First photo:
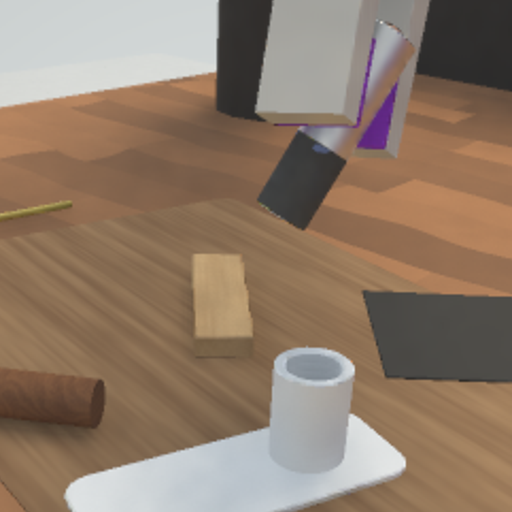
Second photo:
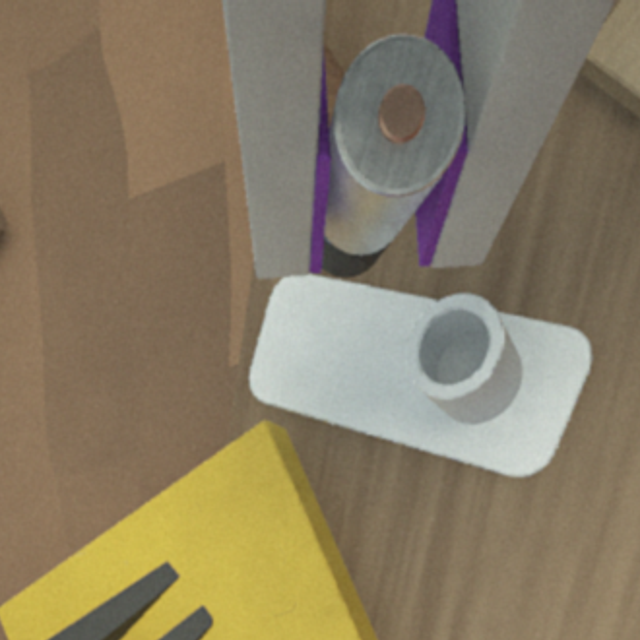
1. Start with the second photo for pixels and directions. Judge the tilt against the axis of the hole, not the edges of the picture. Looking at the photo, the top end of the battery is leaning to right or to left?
right
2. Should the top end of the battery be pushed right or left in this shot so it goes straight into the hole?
Left.
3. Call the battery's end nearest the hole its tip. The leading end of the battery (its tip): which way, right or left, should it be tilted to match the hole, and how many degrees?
Right, 28°
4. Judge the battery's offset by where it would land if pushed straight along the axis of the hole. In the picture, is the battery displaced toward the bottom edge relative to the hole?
No
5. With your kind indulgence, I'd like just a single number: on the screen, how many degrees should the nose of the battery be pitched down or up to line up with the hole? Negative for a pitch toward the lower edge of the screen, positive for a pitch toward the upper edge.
-13°
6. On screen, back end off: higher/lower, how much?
Lower, 13°
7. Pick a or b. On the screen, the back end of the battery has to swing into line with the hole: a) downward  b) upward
b
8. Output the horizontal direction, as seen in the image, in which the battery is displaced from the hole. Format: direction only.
left
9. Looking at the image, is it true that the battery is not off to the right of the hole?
Yes
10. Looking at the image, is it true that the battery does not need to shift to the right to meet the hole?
No
